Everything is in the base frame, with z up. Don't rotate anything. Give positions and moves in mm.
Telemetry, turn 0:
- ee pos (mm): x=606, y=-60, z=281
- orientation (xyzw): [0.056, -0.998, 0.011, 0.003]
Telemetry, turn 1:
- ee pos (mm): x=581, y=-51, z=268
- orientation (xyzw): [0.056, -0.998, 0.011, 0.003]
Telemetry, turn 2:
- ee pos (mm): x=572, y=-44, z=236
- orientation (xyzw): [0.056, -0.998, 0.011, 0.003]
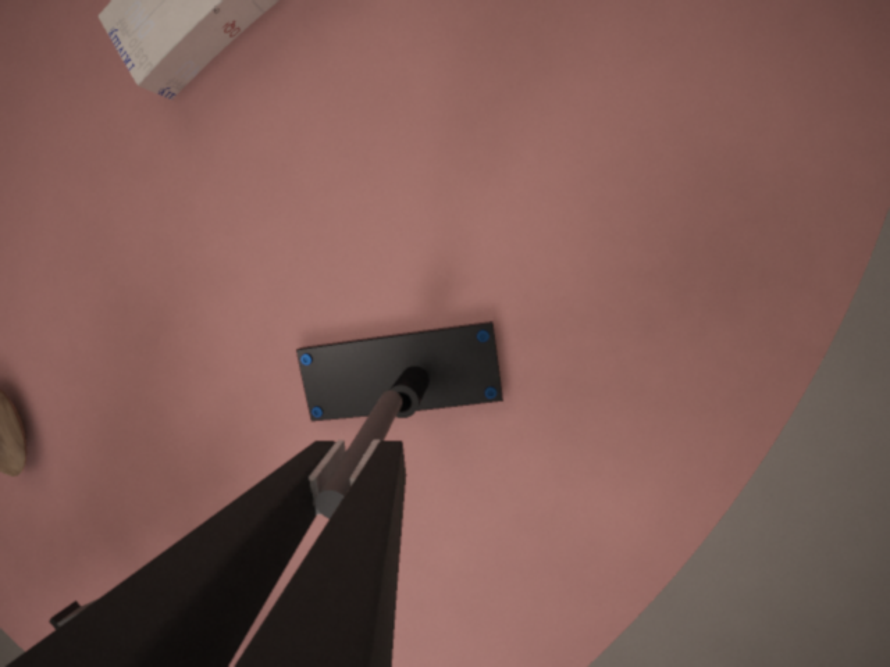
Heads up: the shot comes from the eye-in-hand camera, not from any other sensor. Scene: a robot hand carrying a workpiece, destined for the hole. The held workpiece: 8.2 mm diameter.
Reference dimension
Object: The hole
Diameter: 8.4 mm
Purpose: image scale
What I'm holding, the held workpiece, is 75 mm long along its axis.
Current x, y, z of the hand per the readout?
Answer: x=572, y=-44, z=236
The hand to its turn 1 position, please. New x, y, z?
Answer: x=581, y=-51, z=268
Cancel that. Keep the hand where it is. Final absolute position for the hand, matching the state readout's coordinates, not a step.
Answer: x=572, y=-44, z=236
